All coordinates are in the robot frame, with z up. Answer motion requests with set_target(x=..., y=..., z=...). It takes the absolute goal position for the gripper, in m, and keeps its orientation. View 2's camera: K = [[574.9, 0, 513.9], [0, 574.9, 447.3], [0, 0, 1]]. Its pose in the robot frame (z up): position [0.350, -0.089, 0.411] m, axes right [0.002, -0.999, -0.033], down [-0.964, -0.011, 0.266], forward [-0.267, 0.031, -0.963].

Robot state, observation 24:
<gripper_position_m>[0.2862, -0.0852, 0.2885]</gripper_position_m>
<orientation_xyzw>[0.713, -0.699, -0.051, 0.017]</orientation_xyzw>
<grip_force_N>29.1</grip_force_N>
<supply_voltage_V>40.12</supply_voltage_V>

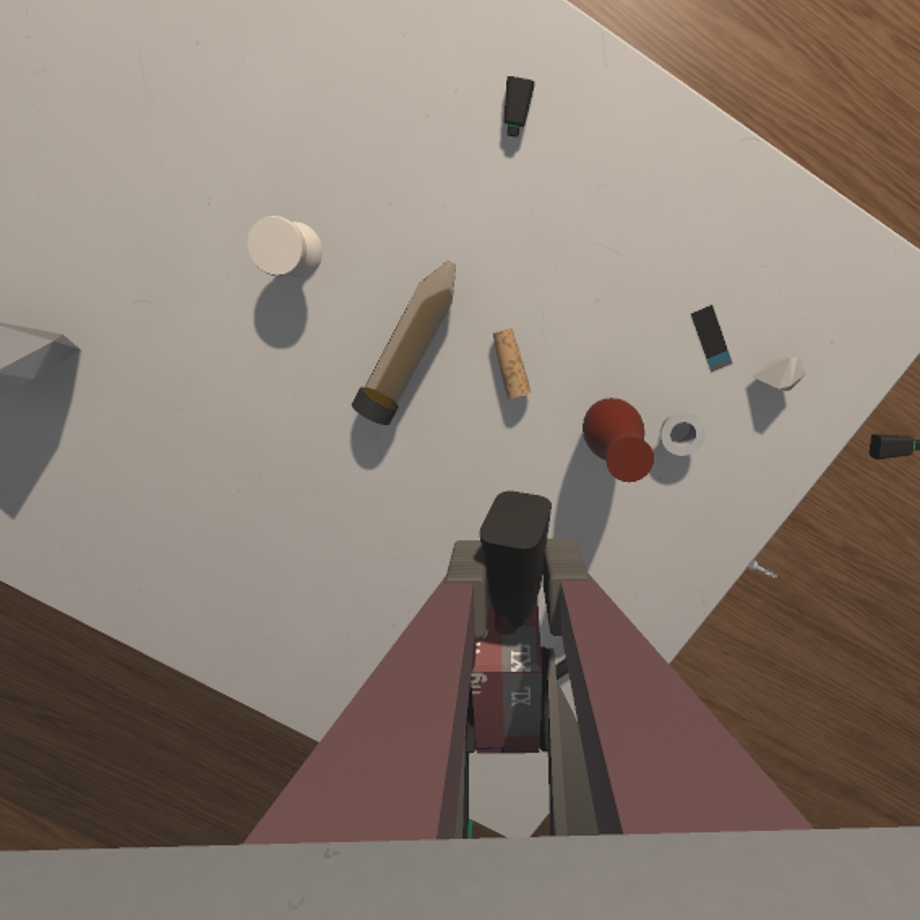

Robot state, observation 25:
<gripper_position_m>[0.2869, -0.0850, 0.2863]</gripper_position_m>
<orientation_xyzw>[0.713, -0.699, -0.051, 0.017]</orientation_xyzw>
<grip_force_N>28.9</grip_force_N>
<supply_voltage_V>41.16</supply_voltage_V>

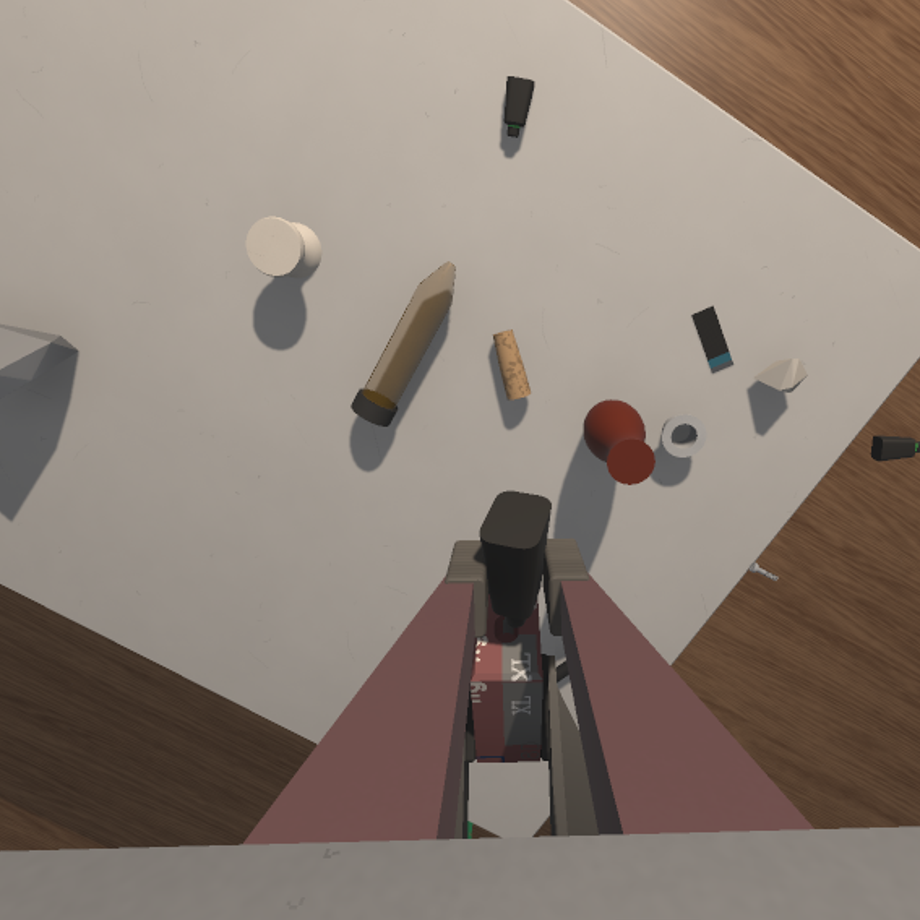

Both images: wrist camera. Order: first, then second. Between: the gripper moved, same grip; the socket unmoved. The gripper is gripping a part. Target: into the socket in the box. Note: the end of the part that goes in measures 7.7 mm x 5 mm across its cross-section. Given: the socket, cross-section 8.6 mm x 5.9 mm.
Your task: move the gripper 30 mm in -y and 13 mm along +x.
set_target(x=0.2999, y=-0.1150, z=0.2863)
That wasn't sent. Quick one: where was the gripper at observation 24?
[0.2862, -0.0852, 0.2885]
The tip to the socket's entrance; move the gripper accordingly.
set_target(x=0.2826, y=-0.0824, z=0.2851)
